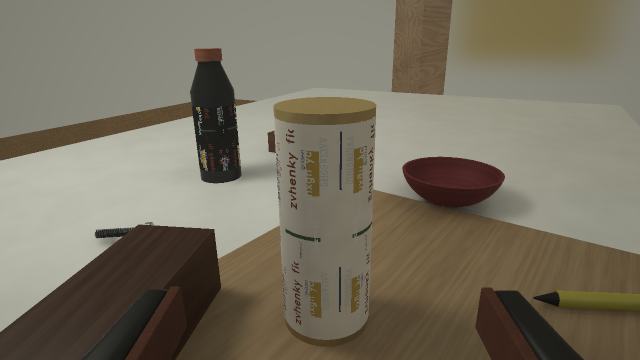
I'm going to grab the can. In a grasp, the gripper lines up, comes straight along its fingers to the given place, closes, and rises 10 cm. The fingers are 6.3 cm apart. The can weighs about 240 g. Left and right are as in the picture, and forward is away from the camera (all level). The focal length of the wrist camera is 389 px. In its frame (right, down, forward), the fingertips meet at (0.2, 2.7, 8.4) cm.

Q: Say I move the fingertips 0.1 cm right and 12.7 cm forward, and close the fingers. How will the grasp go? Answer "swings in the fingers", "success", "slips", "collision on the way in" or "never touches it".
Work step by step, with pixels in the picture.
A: Open fingertips: (266, 148) and (387, 147)
Their height above the table: 11.3 cm
Way in: clear.
The fingers overlap it by 2.0 cm from their tips.
Width at the pads: 5.0 cm
Once gripped, the pads press on it about 15° from head-on.
Weight: about 240 g
Center of mass: (325, 221)
The pads can hold that.
Answer: success
